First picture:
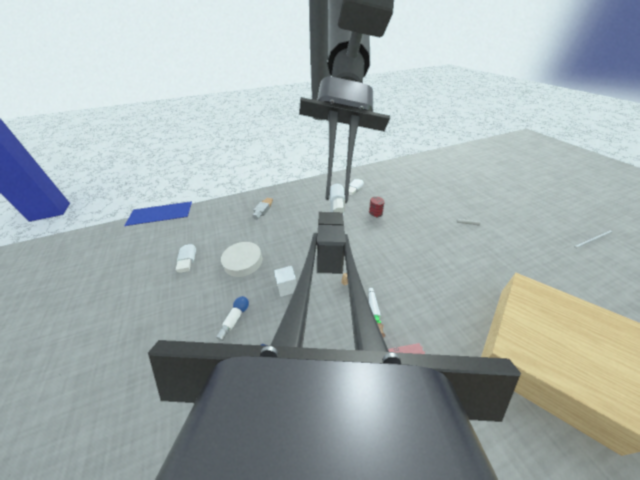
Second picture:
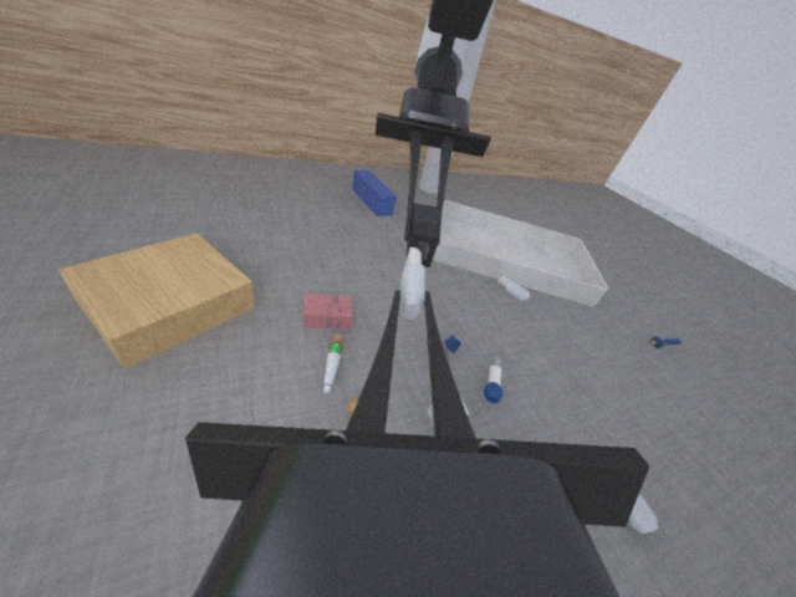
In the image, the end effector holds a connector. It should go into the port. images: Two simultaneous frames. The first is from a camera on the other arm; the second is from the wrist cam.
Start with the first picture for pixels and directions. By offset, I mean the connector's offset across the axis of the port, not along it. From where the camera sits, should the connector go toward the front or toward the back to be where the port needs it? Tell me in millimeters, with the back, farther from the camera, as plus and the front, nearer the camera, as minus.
+2.8 mm
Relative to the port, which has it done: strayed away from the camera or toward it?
toward
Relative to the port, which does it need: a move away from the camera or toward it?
away
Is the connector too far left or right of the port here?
right
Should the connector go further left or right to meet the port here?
left
